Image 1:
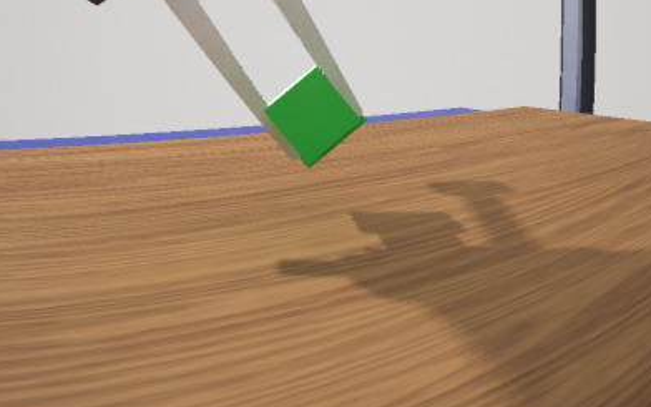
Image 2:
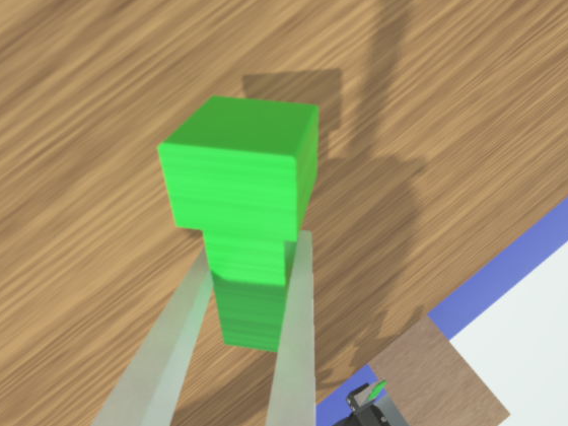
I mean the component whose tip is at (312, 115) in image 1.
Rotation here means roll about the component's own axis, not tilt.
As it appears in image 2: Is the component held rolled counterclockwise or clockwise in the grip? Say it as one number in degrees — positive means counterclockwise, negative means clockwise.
-6

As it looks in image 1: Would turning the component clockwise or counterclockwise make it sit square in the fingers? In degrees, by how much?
clockwise, 6 degrees

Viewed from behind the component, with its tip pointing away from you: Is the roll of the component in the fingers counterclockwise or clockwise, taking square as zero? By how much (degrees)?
clockwise, 6 degrees

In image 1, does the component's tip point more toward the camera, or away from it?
toward

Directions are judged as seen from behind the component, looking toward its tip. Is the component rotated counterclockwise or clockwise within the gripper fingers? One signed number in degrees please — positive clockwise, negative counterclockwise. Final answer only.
6
